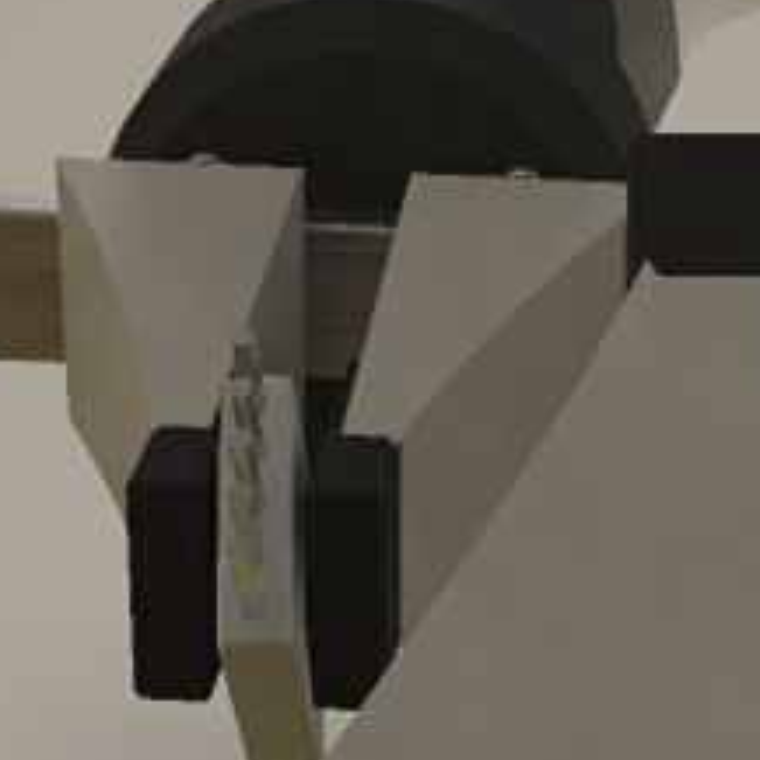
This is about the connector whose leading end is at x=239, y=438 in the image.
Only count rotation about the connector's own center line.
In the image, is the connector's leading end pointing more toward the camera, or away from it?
toward
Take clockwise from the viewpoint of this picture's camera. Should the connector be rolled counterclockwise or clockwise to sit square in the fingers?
clockwise
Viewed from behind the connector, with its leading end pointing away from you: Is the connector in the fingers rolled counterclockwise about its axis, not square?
no
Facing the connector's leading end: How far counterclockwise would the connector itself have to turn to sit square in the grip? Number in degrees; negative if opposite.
-7.1
